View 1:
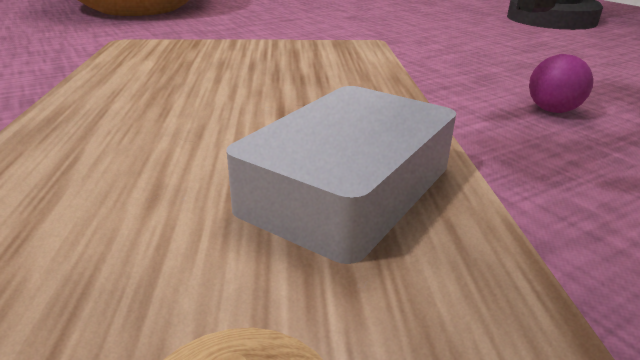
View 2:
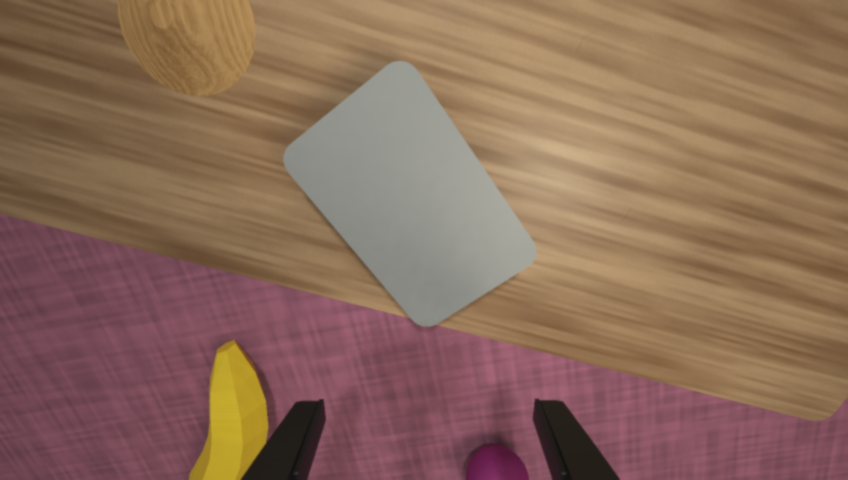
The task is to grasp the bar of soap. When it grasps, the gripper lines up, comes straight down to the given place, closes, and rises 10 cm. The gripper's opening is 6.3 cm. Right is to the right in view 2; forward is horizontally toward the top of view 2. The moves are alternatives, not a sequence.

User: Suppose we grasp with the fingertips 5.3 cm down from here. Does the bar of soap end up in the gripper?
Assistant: No.

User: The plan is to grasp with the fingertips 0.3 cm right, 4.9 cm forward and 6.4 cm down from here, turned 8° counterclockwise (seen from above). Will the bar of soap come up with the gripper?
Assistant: No.

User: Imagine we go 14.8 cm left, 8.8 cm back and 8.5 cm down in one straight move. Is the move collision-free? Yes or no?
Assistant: No

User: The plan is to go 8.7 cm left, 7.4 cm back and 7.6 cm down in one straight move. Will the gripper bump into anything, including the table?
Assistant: Yes.
